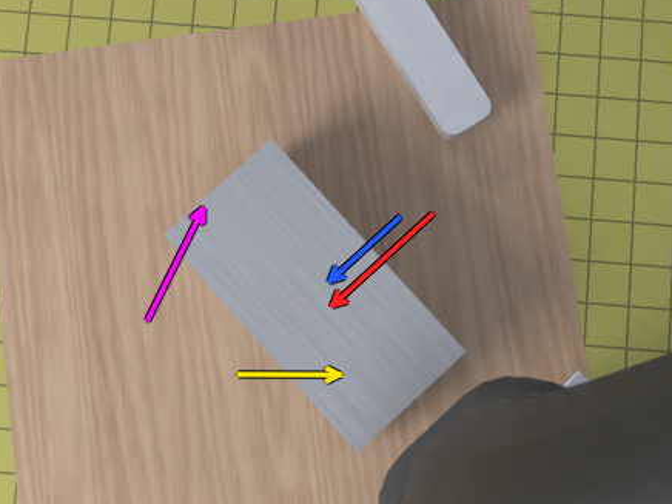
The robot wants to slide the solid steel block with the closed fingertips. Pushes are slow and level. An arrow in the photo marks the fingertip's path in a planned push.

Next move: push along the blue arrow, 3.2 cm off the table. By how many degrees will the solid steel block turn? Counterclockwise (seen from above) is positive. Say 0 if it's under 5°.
0
